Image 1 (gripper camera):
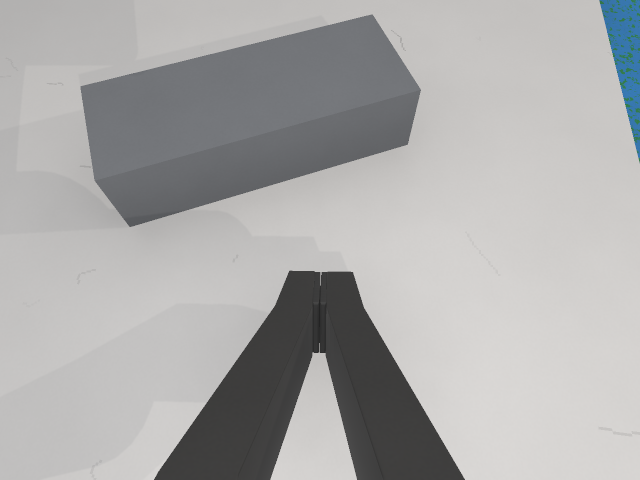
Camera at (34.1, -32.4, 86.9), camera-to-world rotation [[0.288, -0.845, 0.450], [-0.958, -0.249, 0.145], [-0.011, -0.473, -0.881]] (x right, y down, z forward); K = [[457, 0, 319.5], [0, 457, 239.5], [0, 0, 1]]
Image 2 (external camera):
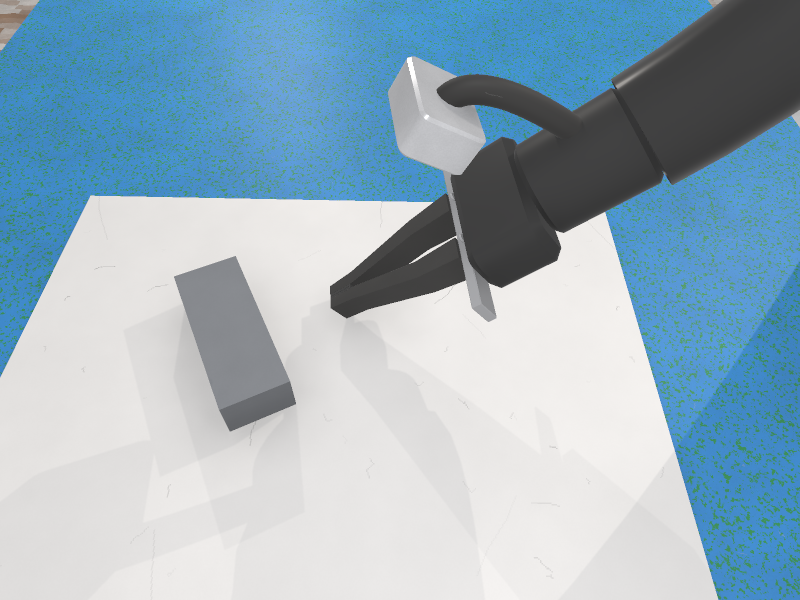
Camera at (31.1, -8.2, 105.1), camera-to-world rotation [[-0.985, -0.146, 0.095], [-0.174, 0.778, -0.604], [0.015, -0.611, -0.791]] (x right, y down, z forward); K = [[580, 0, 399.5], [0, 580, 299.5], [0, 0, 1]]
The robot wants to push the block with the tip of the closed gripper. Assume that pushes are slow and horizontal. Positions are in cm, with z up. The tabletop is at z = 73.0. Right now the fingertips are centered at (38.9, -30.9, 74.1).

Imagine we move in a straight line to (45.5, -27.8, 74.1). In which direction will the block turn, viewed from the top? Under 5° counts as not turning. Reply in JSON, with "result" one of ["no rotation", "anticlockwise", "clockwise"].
{"result": "anticlockwise"}

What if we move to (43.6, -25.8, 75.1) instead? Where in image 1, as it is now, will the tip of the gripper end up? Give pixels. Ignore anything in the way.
(217, 120)

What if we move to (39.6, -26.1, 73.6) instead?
(187, 243)
